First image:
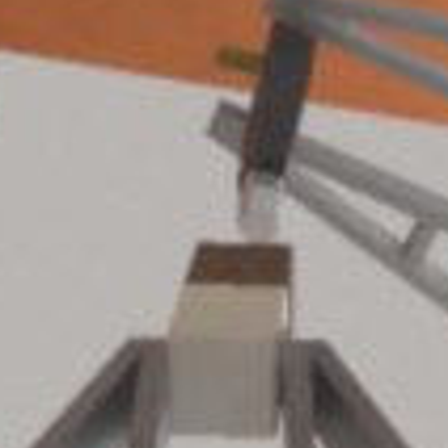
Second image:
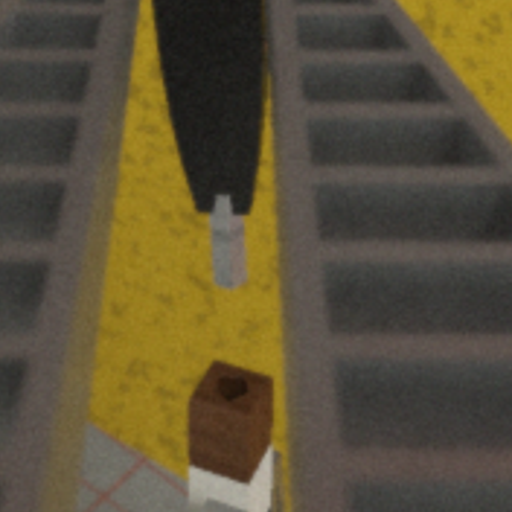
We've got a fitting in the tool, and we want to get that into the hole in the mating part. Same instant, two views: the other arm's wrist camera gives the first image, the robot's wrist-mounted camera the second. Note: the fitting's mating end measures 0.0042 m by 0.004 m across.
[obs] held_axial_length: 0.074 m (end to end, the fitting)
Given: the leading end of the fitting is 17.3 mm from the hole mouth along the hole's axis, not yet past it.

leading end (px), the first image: (258, 227)
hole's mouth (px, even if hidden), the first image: (246, 288)
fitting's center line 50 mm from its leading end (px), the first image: (281, 76)
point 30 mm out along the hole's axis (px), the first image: (268, 194)
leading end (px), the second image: (230, 280)
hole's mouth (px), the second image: (231, 386)
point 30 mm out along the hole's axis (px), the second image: (232, 198)
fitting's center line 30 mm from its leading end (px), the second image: (216, 71)
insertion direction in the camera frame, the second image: [-0.01, 0.91, 0.41]
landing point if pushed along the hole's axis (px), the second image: (229, 384)
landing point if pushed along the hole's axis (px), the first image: (244, 284)
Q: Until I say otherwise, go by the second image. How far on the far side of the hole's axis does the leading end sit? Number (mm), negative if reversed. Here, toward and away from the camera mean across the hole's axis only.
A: 0.3
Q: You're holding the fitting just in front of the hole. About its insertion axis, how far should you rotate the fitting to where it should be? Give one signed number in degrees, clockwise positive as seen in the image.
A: +13.5°
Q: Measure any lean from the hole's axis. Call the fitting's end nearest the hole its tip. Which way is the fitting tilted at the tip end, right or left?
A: Right
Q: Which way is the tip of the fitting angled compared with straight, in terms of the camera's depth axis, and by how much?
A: Toward the camera, 2.5°
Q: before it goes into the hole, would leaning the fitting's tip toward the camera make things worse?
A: yes
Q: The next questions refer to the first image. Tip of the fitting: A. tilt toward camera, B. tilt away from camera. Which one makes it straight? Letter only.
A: A
